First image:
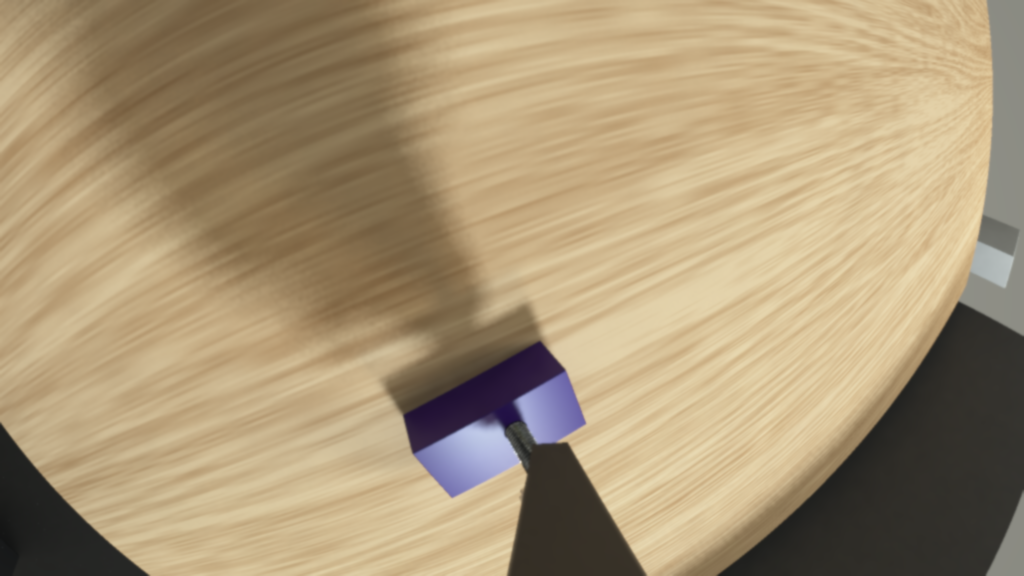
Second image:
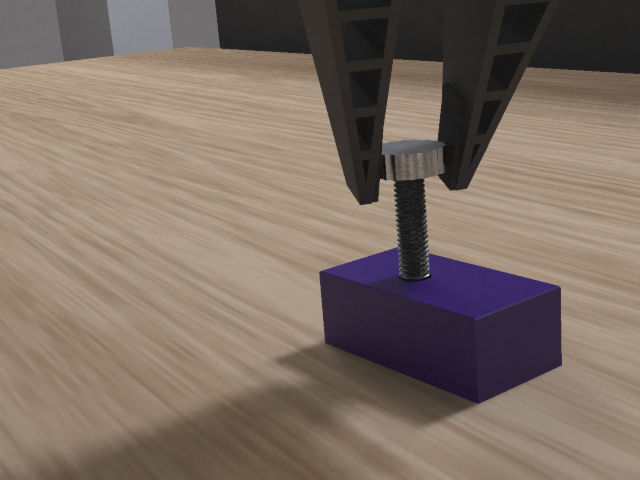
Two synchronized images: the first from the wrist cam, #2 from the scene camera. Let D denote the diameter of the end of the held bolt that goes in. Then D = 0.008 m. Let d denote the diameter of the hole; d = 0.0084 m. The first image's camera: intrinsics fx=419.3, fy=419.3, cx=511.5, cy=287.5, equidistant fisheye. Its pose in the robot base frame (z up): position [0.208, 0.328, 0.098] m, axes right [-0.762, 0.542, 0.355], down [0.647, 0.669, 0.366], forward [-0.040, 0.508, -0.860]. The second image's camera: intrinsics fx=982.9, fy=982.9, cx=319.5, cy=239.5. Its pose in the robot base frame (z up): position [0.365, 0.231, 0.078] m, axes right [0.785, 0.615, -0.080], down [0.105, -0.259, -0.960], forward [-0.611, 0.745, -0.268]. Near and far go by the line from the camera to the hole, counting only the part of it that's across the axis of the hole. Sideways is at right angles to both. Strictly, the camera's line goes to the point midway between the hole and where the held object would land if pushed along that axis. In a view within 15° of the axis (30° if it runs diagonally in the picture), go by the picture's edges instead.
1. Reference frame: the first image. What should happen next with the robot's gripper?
It's lined up and straight, so slide it straight in.
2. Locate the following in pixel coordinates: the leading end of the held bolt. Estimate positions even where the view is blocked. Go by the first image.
(515, 430)
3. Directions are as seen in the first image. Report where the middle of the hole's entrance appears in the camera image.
(515, 430)
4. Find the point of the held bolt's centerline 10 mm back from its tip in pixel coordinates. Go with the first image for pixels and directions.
(527, 449)
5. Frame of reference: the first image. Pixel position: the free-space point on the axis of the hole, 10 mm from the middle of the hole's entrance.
(527, 449)
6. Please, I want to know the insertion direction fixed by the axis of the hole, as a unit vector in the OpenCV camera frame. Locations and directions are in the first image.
[-0.36, -0.37, 0.86]
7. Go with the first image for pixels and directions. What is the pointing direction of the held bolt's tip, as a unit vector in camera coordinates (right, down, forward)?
[-0.36, -0.36, 0.86]
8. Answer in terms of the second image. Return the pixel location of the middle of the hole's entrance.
(415, 276)
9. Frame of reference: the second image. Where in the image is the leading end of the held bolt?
(414, 275)
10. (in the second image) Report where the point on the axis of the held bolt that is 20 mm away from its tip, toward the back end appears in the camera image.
(410, 199)
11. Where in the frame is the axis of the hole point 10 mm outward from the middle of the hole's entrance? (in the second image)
(412, 238)
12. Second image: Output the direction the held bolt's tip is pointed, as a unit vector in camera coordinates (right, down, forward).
[0.09, 0.96, 0.27]
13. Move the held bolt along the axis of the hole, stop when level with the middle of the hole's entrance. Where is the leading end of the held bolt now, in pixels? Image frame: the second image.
(414, 276)
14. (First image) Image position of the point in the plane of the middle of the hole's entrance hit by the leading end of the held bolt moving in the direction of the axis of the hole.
(515, 430)
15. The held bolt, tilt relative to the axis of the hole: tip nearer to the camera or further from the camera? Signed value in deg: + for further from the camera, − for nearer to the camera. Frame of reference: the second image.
0
